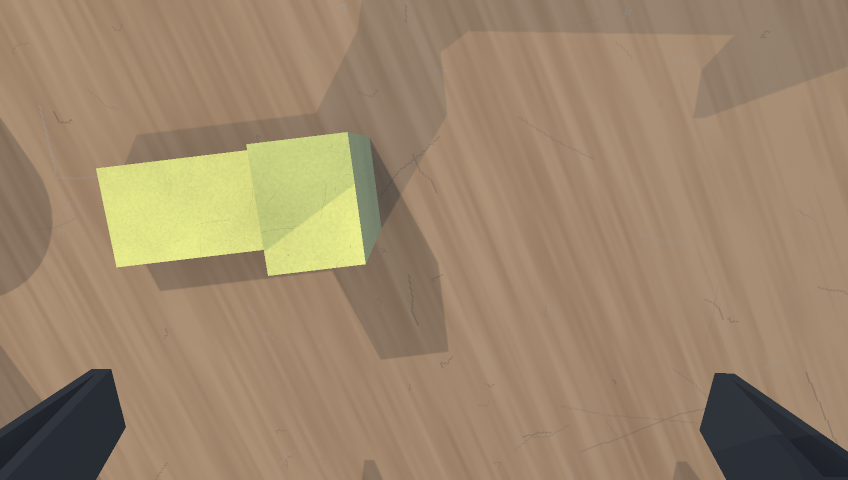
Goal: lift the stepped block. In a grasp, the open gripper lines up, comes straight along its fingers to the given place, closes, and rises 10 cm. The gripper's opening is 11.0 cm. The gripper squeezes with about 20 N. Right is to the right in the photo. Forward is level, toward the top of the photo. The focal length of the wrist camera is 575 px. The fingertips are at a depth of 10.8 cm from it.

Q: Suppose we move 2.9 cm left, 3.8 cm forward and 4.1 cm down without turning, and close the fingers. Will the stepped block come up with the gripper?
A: Yes

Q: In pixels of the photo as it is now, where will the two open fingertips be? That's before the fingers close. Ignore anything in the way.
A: [72, 179] and [520, 184]
